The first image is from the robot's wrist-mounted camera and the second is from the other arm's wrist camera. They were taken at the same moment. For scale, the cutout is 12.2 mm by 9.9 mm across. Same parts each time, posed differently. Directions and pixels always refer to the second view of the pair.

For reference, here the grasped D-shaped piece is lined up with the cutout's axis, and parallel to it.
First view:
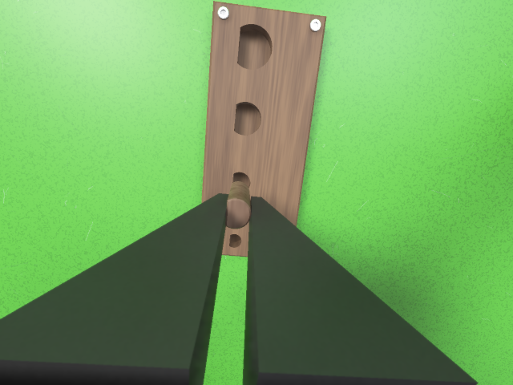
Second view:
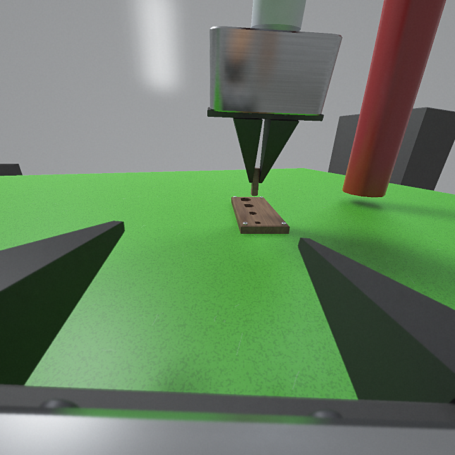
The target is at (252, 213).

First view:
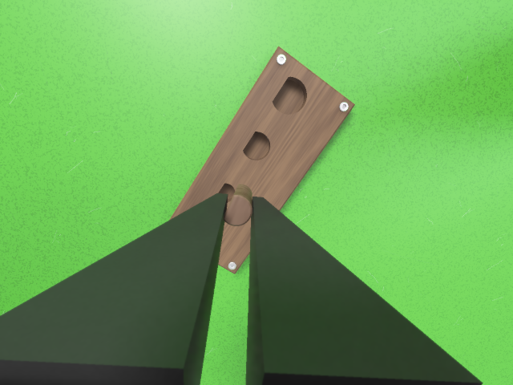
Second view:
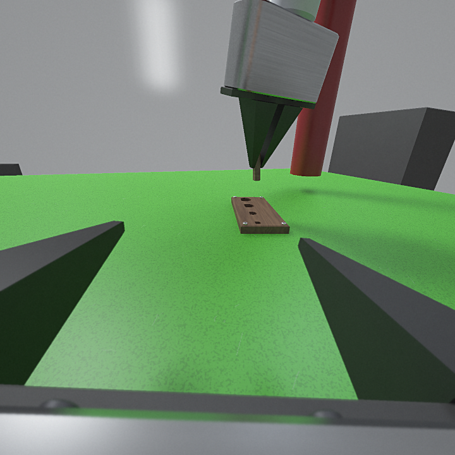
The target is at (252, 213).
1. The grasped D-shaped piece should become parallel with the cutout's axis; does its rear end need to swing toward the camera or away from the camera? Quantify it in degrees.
Toward, 2°
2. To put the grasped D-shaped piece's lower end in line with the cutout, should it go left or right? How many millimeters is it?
Left, 2 mm
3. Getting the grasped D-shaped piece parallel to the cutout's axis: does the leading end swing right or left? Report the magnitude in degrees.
Left, 4°
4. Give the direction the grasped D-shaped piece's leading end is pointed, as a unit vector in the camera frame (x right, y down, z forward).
[0.04, 0.94, 0.34]

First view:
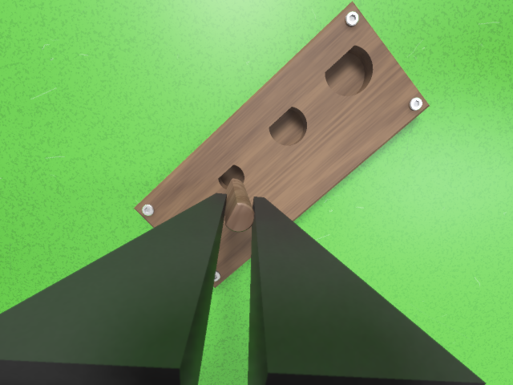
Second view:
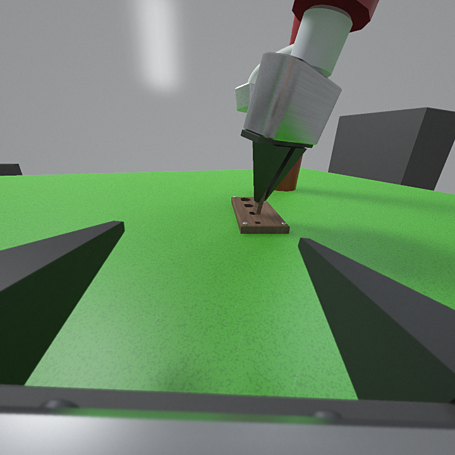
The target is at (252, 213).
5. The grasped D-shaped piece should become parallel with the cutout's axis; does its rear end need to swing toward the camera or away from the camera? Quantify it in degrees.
Toward, 3°
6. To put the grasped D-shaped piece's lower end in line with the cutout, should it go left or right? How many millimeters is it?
Left, 5 mm
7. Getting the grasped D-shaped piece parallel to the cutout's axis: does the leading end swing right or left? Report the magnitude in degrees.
Right, 10°
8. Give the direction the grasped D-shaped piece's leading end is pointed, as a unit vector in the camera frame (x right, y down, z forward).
[-0.21, 0.91, 0.35]
